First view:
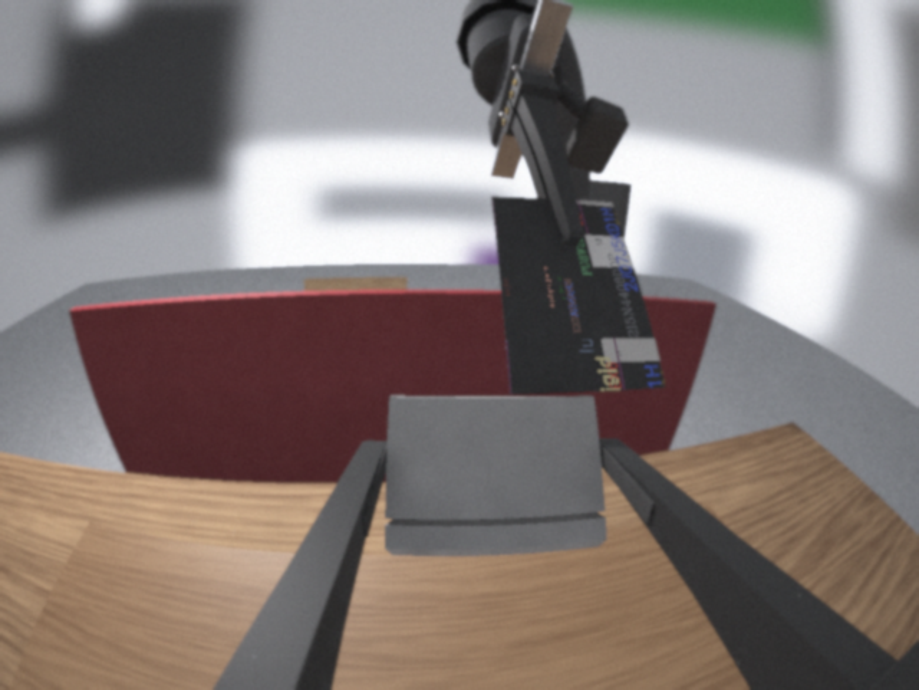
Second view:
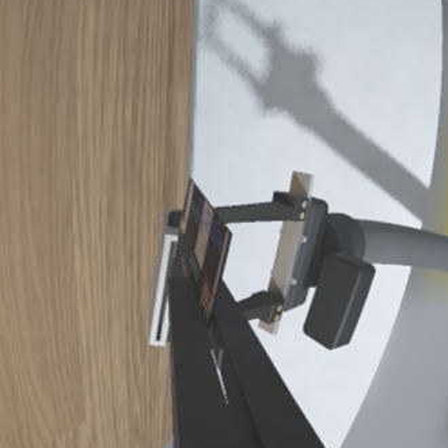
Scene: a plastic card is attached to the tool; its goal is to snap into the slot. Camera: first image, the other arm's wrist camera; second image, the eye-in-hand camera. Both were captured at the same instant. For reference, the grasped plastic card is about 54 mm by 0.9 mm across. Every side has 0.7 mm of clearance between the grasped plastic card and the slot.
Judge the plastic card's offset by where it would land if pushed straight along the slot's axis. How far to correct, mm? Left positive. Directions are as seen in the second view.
11 mm

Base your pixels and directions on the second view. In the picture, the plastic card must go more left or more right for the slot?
More left

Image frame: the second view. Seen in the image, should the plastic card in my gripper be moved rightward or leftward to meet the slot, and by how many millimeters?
Leftward, 11 mm

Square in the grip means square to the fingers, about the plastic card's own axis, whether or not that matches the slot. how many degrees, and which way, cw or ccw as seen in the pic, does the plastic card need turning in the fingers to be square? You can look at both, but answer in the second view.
7.9° ccw

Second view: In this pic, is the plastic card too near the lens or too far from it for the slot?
Too near

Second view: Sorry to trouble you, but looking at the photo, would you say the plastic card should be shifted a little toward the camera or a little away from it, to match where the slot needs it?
away

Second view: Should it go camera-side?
No.

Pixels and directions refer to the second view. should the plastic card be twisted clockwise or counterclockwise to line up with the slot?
counterclockwise

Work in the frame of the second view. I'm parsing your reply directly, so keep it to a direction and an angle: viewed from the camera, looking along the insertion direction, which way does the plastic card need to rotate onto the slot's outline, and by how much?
counterclockwise 1.6°
